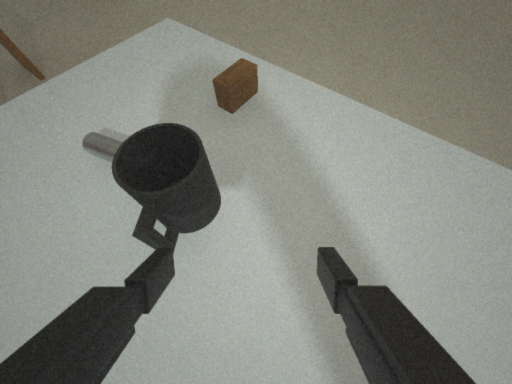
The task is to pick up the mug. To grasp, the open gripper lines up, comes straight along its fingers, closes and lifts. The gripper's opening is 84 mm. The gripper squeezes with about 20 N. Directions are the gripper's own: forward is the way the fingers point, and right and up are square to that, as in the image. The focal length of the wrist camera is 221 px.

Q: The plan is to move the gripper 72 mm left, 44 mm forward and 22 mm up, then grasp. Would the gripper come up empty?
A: Yes

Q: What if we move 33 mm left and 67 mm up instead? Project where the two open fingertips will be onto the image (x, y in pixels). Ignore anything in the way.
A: (102, 147) and (258, 144)

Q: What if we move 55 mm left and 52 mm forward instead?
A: (132, 230) and (233, 229)

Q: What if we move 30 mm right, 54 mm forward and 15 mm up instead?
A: (233, 212) and (337, 210)

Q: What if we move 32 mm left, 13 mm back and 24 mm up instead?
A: (98, 232) and (261, 230)

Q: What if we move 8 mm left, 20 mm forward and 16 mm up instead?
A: (171, 224) and (297, 223)

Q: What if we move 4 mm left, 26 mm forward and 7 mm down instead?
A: (183, 253) and (301, 252)

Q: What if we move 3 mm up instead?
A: (173, 257) and (316, 256)

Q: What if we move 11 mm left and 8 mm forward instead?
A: (162, 255) and (295, 254)
